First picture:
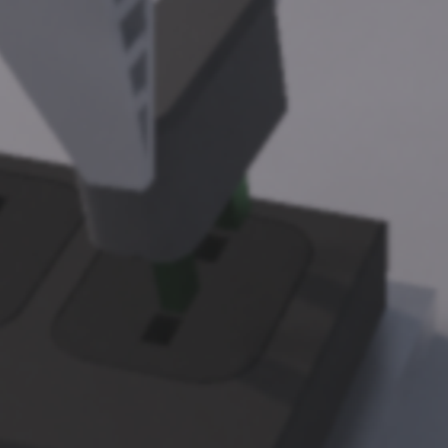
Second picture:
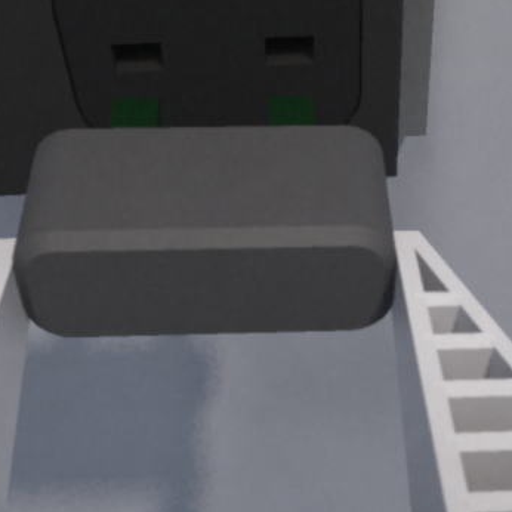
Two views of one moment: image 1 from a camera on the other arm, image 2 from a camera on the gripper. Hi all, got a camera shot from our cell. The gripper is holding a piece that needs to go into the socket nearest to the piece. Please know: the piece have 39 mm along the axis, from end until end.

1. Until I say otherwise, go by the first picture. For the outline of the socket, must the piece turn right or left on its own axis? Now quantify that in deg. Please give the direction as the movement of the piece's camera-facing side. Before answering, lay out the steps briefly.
Across its leading end, its midline runs from [197, 258] to [220, 262]
Matched to the socket, that would run from [196, 259] to [220, 261]
So it's rolled about 2° left
Answer: Right, 2 degrees
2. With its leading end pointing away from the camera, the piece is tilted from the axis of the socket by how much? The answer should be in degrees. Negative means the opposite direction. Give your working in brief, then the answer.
If it were straight, the piece would be seen about 53° from end-on
It's seen about 54° from end-on
Its back end leans 54 - 53 = 1° farther from the camera, so its leading end points closer to the camera
Answer: -1
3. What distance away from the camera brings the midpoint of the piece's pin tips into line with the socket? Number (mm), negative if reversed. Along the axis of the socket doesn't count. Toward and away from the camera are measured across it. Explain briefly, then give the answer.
The first picture: leading end at [208, 260], socket at [186, 287]
The second picture: leading end at [215, 107], socket at [213, 54]
Let g be the gap along the axis, d the offset away from the first picture's camera, and s the offset to the right in the first picture
s ≈ 3.9 mm
In the first picture it looks 4.0 mm out along the axis: 0.78 g + 0.62 d - 0.01 s = 4.0
In the second picture it looks 7.4 mm out along the axis: 0.59 g - 0.4 d + 0.7 s = 7.4
Solving: g = 6.7 mm, d = -1.9 mm
Answer: 1.9
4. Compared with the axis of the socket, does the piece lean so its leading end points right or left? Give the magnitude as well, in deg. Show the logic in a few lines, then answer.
Leading end at [208, 260]
30 mm back along its center line: [180, 95]
If it were straight, that would be at [196, 97]
The difference has a component of 15.8 px left
At about 6.83 px/mm, that's 15.8 / 6.83 = 2.3 mm
Its back end leans asin(2.3 / 30) = 4° that way, so its leading end points right
Answer: Right, 4 degrees
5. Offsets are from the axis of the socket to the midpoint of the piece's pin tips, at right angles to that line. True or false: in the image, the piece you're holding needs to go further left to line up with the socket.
True
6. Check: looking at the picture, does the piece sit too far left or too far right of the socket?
Too far right
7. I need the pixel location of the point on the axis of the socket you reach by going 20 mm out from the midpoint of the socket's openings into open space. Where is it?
[177, 185]
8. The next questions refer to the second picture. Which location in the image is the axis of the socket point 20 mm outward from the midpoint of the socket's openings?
[212, 145]
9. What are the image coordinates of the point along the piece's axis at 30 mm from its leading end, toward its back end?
[210, 243]
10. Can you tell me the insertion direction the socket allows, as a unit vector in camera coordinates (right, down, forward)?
[-0.06, -0.78, 0.62]
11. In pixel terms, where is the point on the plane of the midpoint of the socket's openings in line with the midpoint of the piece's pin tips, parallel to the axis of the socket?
[215, 78]
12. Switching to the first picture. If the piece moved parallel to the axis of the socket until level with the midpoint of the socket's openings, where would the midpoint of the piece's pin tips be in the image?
[210, 293]
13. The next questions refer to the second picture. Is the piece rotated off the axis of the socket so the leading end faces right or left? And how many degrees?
Right, 1 degree
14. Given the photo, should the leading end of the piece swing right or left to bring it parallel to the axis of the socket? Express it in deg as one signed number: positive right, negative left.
-1
